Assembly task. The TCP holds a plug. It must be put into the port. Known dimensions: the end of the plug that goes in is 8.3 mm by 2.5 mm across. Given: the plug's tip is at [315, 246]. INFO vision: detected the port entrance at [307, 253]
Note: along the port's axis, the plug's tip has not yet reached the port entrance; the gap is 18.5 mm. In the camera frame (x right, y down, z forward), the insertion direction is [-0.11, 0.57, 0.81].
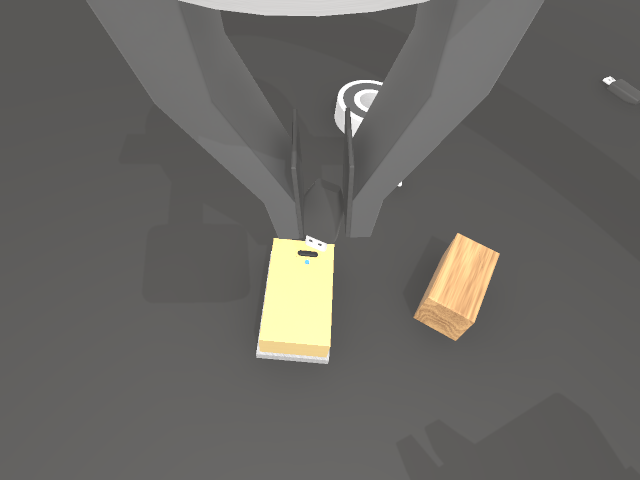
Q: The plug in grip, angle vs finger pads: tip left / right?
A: left
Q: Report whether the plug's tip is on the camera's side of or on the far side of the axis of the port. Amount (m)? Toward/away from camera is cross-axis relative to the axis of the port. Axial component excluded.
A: camera's side, 0.008 m
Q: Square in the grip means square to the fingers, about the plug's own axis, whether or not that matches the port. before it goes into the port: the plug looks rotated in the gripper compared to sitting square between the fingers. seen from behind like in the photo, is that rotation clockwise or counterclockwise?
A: clockwise
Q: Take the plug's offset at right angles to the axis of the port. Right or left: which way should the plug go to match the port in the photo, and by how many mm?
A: Left, 3 mm
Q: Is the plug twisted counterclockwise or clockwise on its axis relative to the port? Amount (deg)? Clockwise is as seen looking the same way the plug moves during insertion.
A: clockwise, 21 degrees
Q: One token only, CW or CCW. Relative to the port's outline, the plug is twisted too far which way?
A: CW
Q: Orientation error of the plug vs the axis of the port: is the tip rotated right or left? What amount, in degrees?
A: left, 1 degree
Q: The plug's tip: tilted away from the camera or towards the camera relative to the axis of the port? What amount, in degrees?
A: towards, 7 degrees
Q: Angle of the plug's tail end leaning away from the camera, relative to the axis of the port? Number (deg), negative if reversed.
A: +7
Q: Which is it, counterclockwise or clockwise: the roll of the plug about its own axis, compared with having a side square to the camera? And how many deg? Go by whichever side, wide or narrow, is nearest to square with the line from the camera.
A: clockwise, 15 degrees
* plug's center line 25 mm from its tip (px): [325, 195]
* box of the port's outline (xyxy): [297, 250, 318, 257]
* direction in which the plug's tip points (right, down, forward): [-0.14, 0.67, 0.73]
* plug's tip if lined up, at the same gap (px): [312, 227]
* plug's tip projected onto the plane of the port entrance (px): [310, 271]
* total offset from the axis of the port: 0.009 m
